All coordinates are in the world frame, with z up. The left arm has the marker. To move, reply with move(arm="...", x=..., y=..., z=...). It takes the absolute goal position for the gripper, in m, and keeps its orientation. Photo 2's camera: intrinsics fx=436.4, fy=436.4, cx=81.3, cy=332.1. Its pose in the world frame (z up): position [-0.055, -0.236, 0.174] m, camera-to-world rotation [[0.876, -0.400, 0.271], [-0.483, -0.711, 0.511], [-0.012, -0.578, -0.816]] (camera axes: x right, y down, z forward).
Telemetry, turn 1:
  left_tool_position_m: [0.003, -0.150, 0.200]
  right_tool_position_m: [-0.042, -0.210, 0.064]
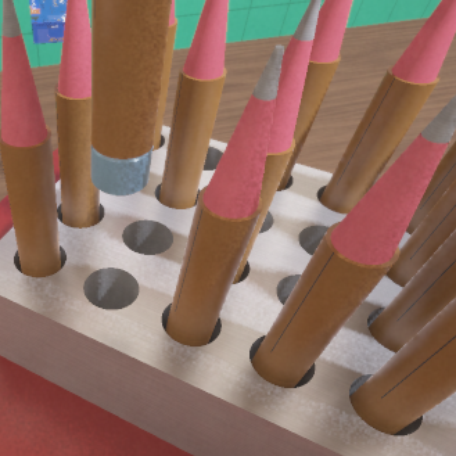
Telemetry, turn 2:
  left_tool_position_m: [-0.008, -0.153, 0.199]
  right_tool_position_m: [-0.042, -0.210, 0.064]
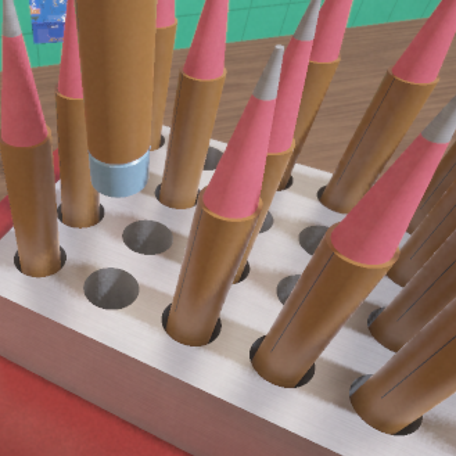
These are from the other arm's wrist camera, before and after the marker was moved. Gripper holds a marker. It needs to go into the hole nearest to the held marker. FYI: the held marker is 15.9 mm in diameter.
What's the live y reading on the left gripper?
-0.153
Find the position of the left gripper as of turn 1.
[0.003, -0.150, 0.200]
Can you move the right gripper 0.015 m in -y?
move(arm="right", x=-0.042, y=-0.225, z=0.064)
